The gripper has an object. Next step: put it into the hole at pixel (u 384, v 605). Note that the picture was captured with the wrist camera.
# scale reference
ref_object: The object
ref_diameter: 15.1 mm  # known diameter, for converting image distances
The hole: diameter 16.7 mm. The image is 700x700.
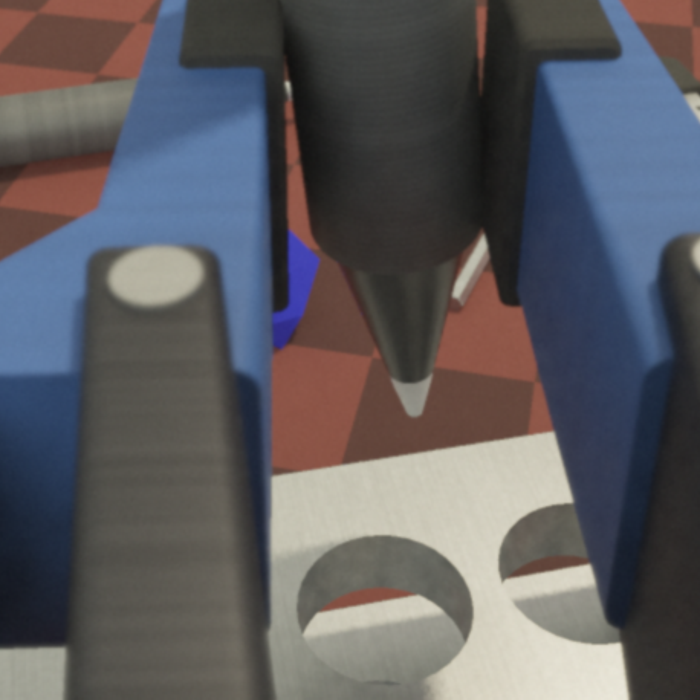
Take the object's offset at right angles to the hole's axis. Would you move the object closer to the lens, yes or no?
Yes
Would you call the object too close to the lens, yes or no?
No
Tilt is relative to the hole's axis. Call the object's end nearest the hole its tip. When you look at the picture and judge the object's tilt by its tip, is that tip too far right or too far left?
The tip is too far right.
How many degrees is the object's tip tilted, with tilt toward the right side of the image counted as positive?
5.2°
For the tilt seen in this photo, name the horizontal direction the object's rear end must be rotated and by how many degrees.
Right, 5.2°
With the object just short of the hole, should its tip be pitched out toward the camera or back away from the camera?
Out toward the camera
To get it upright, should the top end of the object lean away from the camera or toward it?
away
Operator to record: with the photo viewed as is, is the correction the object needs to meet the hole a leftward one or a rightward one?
Leftward
